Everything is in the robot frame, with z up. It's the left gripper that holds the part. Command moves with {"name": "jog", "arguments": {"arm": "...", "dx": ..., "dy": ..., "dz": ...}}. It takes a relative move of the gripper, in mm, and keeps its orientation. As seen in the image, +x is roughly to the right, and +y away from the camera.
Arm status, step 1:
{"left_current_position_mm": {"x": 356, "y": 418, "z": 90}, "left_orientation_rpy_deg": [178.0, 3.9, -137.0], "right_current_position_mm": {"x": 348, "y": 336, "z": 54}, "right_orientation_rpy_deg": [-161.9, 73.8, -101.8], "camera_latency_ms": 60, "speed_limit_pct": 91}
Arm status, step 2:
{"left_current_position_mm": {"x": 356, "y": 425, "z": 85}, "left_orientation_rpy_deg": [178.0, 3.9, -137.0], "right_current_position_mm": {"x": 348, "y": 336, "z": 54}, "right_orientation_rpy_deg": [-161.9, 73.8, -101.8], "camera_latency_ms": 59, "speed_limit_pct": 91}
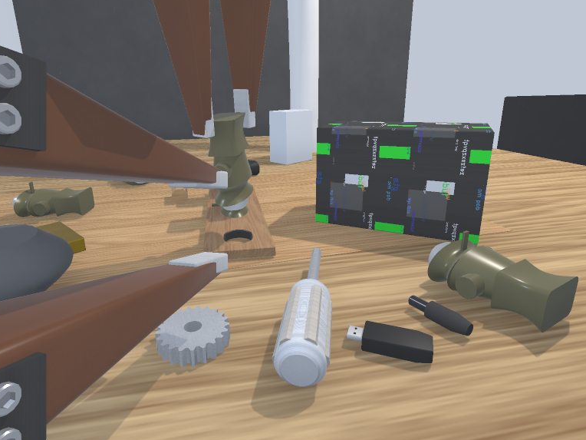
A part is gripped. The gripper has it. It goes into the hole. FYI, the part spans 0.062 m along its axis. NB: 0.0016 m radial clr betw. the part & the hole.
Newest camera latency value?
59 ms
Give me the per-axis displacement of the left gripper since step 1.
{"x": 0, "y": 7, "z": -5}
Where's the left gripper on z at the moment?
85 mm
